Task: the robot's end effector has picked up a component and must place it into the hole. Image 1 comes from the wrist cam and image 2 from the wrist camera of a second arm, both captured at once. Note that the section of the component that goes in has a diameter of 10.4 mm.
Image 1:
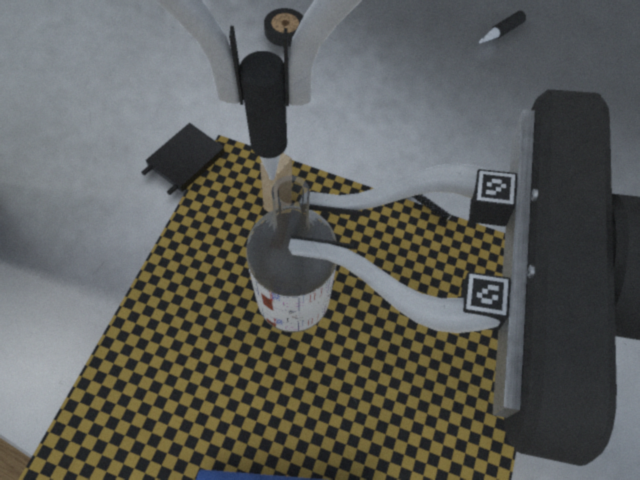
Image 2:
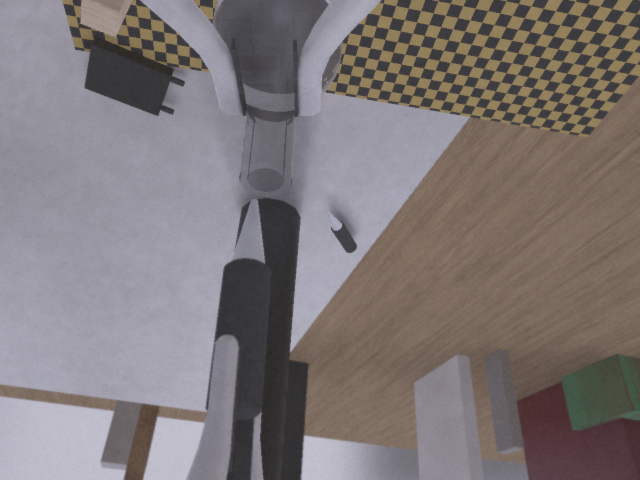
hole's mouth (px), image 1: (290, 191)
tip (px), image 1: (272, 178)
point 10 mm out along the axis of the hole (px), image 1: (290, 179)
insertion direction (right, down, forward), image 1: [-0.04, 0.40, 0.91]
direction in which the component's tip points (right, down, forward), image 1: [-0.04, 0.40, 0.91]
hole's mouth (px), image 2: (265, 180)
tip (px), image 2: (254, 201)
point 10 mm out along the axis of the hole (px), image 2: (263, 206)
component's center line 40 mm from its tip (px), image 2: (243, 316)
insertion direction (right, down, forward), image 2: [0.01, -0.83, 0.55]
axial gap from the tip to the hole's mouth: 1.1 mm
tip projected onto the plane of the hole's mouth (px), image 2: (254, 198)
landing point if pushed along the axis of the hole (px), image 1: (272, 179)

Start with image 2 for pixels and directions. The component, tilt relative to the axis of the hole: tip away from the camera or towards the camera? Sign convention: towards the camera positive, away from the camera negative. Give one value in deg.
0

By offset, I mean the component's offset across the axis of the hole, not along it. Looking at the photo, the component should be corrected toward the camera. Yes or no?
Yes

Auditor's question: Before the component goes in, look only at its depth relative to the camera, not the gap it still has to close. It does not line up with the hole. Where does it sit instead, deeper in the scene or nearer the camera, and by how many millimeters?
Deeper in the scene, 9.4 mm

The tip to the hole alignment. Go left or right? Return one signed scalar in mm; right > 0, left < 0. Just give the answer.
2.8

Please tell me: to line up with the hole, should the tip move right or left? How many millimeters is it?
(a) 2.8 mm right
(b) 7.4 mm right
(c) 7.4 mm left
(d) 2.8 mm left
a

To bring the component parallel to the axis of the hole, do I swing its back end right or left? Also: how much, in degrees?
0°
